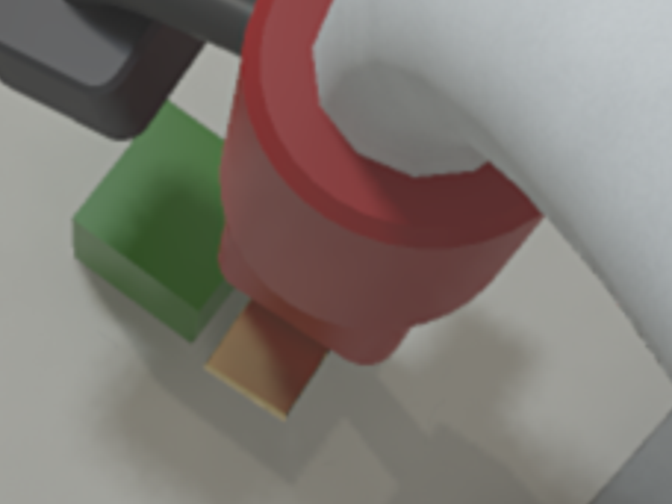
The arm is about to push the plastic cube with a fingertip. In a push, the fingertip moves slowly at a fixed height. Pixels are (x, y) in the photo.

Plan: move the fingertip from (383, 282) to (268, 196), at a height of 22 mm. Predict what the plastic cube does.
It slides, and turns counterclockwise by about 20° (seen from above).
